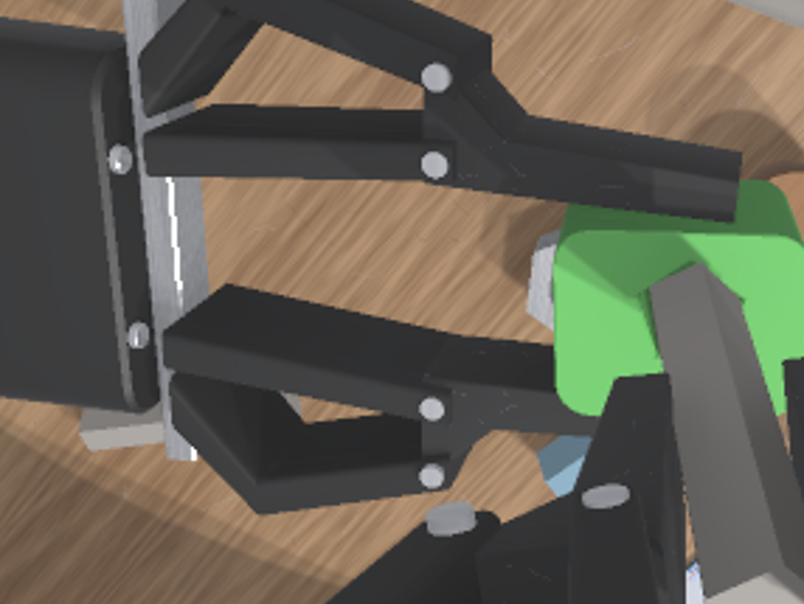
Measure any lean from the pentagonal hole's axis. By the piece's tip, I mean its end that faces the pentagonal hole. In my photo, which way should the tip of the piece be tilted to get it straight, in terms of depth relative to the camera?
Away from the camera

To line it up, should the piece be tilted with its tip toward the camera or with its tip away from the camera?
Tilt it 8° with its tip away from the camera.

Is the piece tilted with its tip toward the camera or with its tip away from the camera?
It's tilted 8° with its tip toward the camera.

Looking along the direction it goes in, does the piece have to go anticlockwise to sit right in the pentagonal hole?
Yes

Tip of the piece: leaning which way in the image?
Left

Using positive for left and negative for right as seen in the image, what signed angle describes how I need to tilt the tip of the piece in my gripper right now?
-5°

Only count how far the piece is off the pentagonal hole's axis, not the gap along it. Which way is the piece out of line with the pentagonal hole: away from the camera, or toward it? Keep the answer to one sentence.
It is out of line toward the camera.

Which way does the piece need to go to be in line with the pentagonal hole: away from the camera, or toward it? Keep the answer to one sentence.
It needs to go away from the camera.
